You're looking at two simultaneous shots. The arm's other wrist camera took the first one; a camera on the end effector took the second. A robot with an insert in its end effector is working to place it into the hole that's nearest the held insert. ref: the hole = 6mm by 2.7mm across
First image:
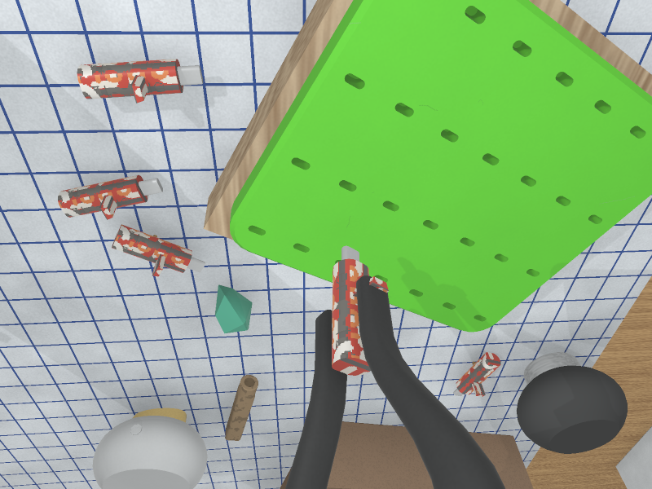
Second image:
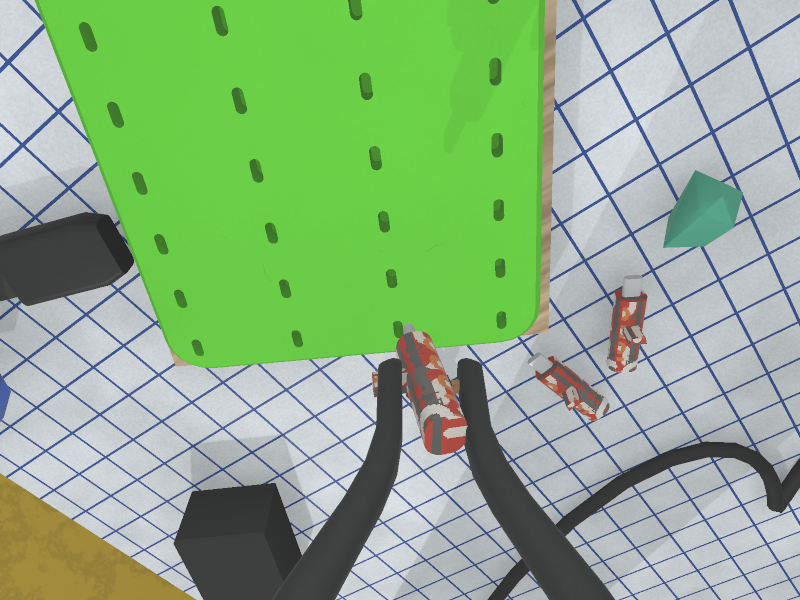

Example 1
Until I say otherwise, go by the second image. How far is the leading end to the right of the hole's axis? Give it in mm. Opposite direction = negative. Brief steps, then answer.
Leading end at (408, 333), hole at (391, 278)
Gap along the axis ≈ 26.1 mm
Pushed straight in, it lands at (406, 277)
Its miss has a component of 15.1 px to the right
Scale that way ≈ 3.71 px/mm
Offset = 15.1 / 3.71 = 4.1 mm
So: 4.1
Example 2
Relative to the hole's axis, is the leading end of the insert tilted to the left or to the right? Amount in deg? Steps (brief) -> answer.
Leading end at (408, 333)
30 mm back along its center line: (439, 419)
If it were straight, that would be at (410, 423)
The difference has a component of 29.0 px to the right
At about 5.2 px/mm, that's 29.0 / 5.2 = 5.6 mm
Its tail end leans asin(5.6 / 30) = 11° that way, so its leading end points to the left
So: 11° left
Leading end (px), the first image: (350, 250)
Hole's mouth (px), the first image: (347, 185)
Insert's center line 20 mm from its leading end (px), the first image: (351, 312)
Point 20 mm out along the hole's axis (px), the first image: (355, 226)
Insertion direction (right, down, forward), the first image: [-0.08, -0.66, 0.75]
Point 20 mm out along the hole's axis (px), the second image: (391, 320)
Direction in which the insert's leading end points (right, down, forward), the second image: [-0.19, -0.50, 0.84]
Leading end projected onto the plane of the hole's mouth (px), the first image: (340, 195)
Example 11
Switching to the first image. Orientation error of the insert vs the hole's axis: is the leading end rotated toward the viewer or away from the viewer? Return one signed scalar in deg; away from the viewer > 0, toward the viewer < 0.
-8
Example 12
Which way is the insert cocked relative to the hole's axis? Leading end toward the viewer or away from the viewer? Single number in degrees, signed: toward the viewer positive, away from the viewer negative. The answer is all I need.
8
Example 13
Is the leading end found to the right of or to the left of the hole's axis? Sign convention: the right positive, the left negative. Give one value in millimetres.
-2.7
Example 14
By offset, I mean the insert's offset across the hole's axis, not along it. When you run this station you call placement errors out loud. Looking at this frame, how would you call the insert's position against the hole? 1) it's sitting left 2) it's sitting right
1
